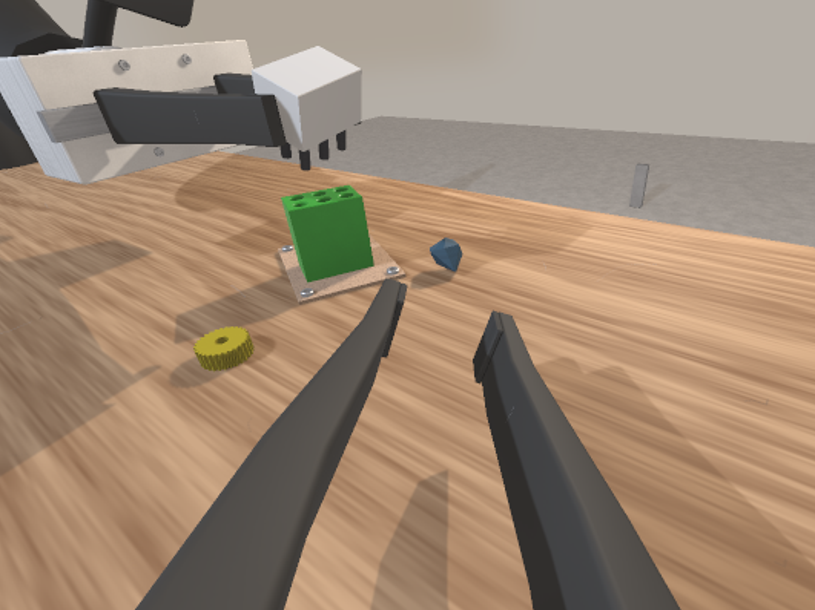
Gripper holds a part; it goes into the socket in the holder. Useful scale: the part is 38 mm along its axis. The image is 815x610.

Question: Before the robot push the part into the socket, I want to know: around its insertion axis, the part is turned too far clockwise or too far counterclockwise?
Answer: Too far counterclockwise
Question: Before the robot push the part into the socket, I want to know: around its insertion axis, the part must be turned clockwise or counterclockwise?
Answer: Clockwise
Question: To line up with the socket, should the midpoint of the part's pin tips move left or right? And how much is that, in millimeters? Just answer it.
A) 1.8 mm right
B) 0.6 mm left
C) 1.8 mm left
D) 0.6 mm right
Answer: C
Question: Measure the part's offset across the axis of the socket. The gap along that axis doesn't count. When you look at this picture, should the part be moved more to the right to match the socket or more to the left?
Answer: left
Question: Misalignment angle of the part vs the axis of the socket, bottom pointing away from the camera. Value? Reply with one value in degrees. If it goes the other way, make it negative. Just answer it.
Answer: 23.3
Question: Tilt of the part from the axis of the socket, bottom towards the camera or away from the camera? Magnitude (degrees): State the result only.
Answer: away, 23.3 degrees
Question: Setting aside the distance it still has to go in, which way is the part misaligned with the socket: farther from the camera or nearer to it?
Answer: Nearer
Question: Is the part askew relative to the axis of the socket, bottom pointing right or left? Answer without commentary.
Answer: left
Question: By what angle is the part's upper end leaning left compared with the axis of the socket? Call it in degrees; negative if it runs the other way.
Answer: -7.0
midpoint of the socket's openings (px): [320, 196]
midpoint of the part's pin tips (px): [314, 151]
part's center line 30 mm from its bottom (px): [310, 89]
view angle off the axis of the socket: 74.1 degrees
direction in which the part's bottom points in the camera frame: [-0.17, 0.58, 0.80]
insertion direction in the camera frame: [0.06, 0.83, 0.56]
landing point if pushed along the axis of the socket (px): [325, 202]
